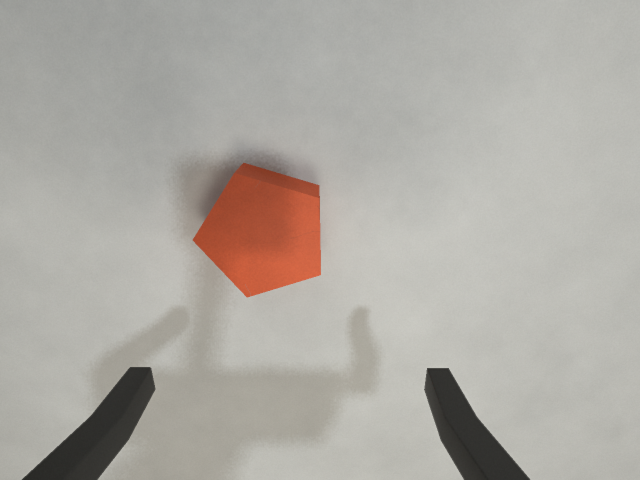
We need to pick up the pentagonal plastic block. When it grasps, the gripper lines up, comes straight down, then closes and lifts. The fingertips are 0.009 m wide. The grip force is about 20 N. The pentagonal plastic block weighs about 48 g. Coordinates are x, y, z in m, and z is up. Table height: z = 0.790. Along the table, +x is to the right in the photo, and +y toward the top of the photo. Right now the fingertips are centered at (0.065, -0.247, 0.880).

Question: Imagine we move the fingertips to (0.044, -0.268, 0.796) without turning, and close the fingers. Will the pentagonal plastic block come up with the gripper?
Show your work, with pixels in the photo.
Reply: Open fingertips: (182, 297) and (343, 298)
Their height above the table: 0.006 m
Way in: clear.
Between the pads: nothing. They close 0.005 m to the side of it.
Answer: No

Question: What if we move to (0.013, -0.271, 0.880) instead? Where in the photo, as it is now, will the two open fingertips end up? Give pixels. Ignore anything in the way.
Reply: (11, 434) and (263, 435)

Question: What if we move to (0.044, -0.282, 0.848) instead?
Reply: (146, 392) and (348, 392)
